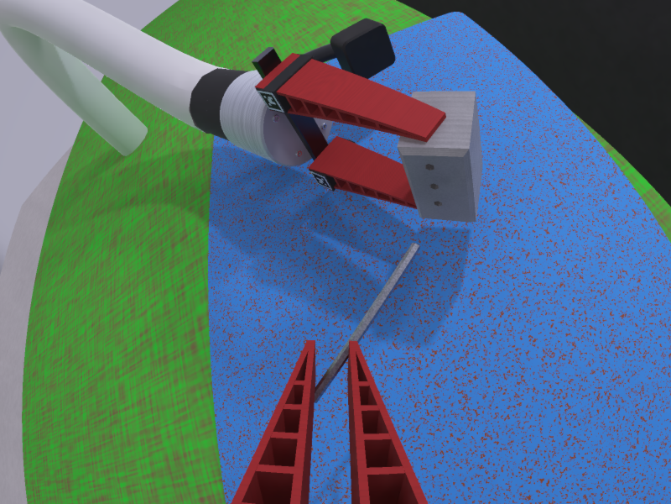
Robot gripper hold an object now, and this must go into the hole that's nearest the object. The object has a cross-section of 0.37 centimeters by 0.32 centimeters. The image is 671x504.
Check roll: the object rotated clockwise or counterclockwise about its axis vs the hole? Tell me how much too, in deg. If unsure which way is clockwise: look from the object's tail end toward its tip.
Hard to tell from this view: probably between 11° clockwise and 33° counterclockwise. A closer look or another angle would help.

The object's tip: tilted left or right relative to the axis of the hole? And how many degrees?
right, 18°

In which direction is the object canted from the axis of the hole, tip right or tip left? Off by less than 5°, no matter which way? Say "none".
right

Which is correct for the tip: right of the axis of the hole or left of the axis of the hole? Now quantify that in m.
right, 0.0019 m

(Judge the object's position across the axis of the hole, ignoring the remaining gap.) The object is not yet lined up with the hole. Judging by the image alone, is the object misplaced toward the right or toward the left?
Toward the right

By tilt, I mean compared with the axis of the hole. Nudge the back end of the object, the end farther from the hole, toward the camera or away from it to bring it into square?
Toward the camera

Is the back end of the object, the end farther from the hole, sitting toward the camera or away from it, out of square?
Away from it

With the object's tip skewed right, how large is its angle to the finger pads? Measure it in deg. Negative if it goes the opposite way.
34
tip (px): (416, 245)
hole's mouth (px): (429, 167)
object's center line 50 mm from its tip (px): (343, 355)
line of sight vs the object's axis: 69°
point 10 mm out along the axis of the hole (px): (425, 184)
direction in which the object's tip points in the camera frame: [0.56, -0.80, 0.22]
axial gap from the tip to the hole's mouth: 0.0387 m
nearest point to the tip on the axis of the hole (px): (411, 243)
